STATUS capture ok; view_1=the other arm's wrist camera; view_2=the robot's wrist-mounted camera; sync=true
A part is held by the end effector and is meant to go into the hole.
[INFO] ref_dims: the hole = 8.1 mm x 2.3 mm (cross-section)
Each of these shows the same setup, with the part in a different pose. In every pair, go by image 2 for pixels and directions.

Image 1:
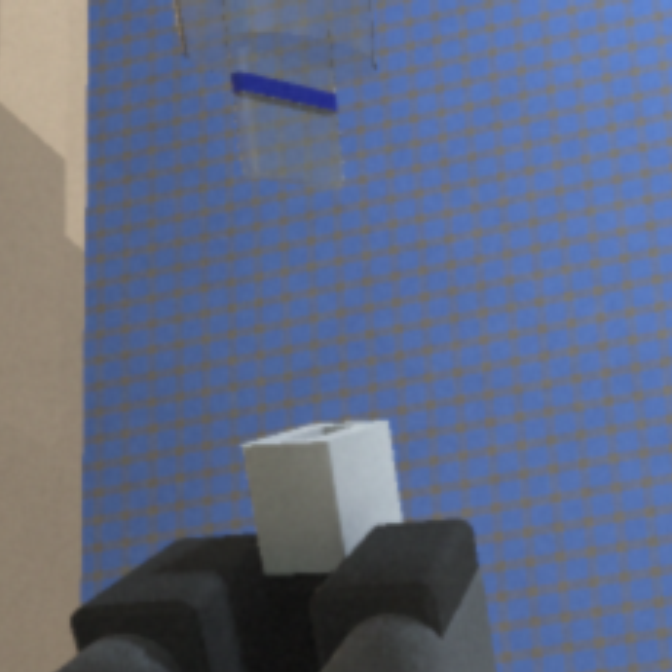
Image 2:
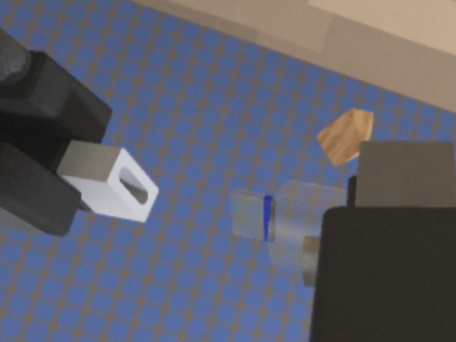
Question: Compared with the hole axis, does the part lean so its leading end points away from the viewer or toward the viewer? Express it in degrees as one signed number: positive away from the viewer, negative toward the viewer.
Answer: -6.6
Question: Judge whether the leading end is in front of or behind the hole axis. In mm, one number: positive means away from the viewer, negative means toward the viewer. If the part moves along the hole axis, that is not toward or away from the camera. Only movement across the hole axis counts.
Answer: 1.0
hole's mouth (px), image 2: (133, 186)
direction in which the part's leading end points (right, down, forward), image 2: [-0.96, -0.23, 0.19]

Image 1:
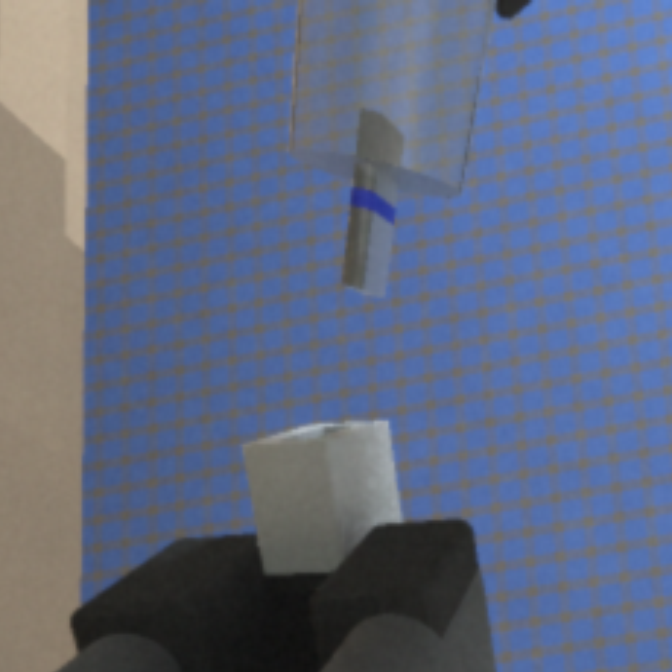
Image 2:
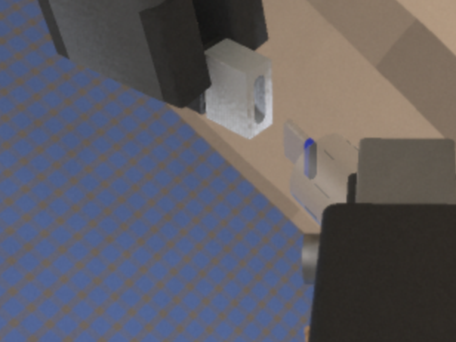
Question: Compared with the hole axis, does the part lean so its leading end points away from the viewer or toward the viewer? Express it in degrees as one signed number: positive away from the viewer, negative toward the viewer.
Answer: 4.5
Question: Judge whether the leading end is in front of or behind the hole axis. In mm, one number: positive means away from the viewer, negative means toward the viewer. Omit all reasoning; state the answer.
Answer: -3.1
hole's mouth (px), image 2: (259, 99)
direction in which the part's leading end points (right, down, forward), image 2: [-0.66, -0.64, 0.38]

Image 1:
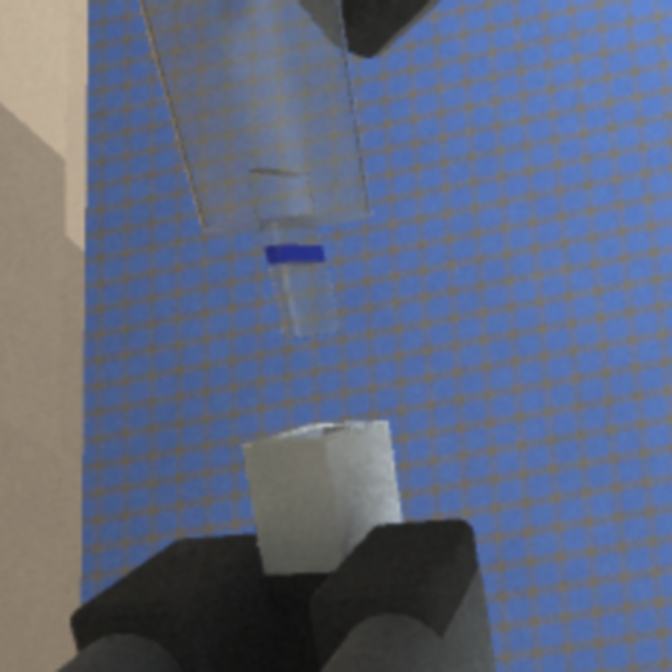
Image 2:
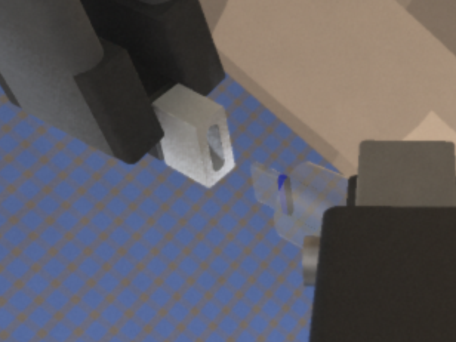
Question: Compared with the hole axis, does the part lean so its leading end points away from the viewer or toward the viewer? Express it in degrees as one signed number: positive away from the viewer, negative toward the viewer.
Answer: -1.4
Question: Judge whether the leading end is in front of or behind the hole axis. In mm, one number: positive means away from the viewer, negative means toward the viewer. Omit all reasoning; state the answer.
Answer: 3.3
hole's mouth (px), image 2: (215, 148)
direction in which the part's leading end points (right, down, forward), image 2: [-0.85, -0.41, 0.33]

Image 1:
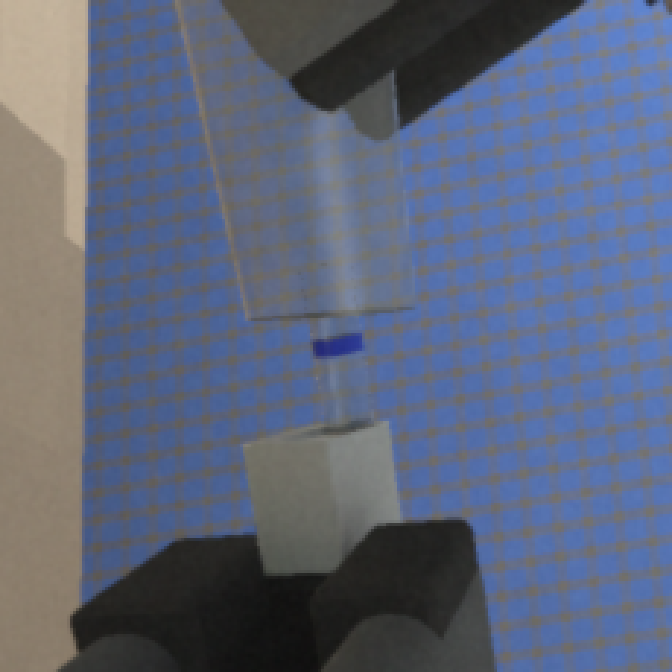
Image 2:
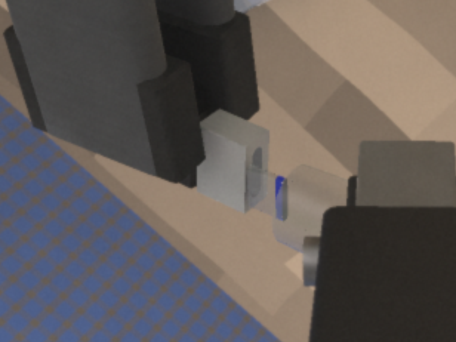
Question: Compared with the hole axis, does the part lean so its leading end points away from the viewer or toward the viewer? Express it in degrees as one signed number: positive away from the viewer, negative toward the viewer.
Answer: 1.0
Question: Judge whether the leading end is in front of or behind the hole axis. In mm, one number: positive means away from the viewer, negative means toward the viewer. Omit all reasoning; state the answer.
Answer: -0.7
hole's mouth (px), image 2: (256, 172)
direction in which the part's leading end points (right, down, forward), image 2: [-0.88, -0.38, 0.30]
